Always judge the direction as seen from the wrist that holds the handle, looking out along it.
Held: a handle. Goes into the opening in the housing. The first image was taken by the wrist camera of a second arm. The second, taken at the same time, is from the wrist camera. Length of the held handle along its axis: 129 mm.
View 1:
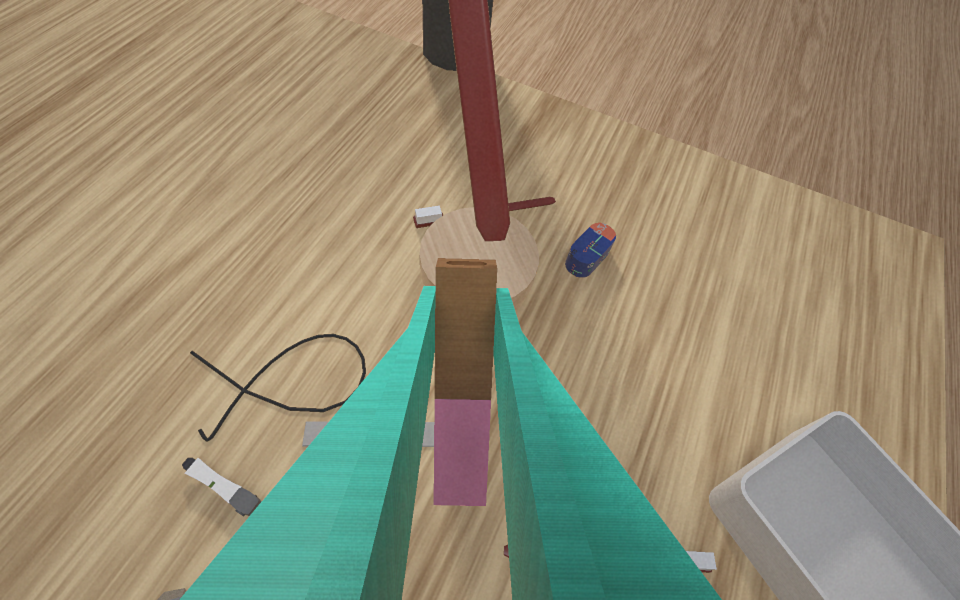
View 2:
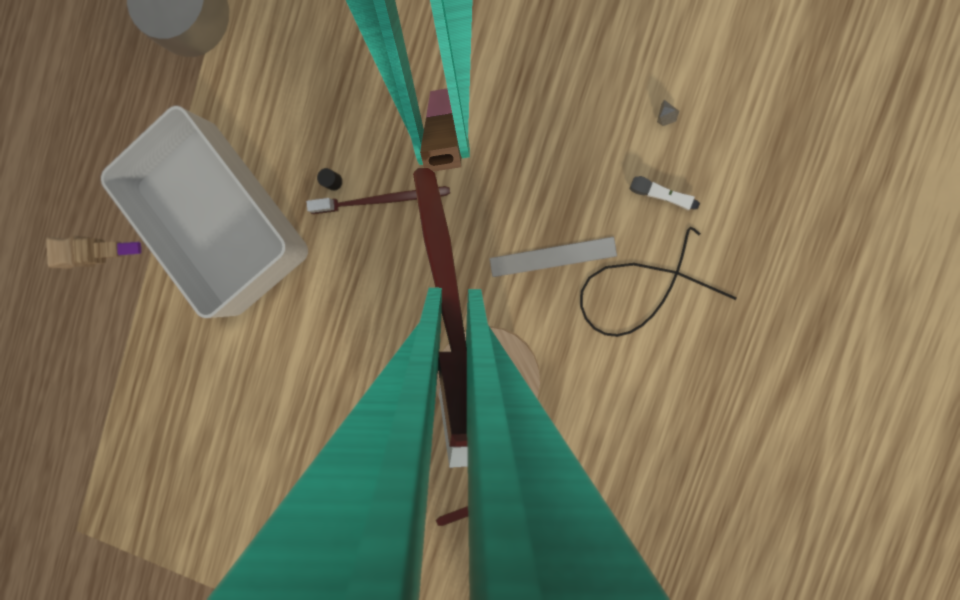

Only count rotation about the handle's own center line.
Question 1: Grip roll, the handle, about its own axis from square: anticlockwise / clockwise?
Clockwise

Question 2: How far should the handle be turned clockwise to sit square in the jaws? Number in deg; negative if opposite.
-4
